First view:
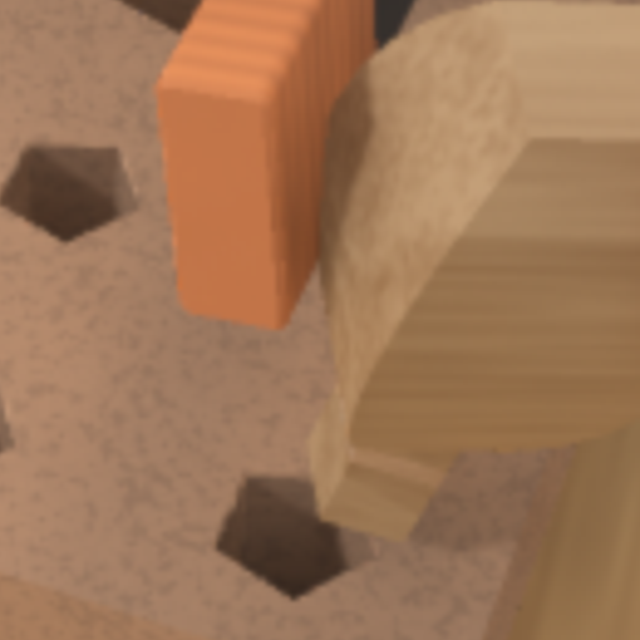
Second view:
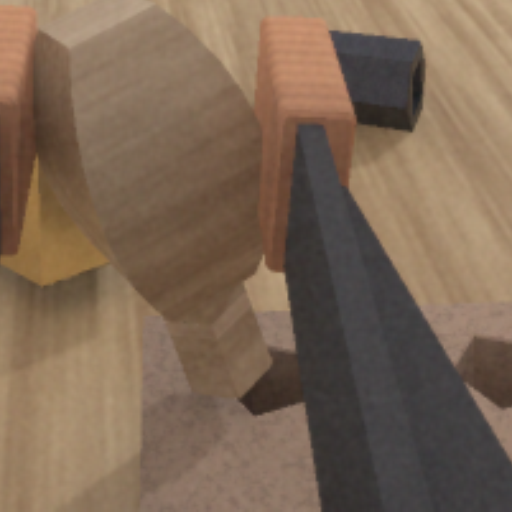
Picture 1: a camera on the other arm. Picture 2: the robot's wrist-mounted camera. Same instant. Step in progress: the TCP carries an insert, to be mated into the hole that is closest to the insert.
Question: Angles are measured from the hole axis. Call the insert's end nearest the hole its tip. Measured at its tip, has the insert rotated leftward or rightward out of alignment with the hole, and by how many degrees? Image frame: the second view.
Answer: Rightward, 13°
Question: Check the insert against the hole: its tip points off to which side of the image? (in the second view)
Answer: Right
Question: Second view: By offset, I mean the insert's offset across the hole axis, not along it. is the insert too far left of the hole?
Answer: yes
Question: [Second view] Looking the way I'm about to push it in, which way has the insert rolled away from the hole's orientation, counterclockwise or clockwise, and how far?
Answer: Counterclockwise, 28°.
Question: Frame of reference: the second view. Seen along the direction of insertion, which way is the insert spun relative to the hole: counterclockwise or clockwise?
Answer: It's spun counterclockwise.
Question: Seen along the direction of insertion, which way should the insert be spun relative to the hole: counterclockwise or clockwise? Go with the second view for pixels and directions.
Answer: It should be spun clockwise.
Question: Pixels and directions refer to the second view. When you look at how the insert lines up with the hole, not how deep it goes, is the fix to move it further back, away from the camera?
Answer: Yes
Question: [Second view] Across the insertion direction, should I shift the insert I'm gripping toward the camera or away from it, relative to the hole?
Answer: I should shift it away from the camera.
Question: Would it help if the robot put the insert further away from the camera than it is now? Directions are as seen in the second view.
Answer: Yes
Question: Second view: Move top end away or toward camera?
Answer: toward
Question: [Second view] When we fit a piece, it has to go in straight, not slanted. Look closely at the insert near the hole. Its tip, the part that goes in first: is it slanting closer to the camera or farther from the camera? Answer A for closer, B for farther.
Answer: A
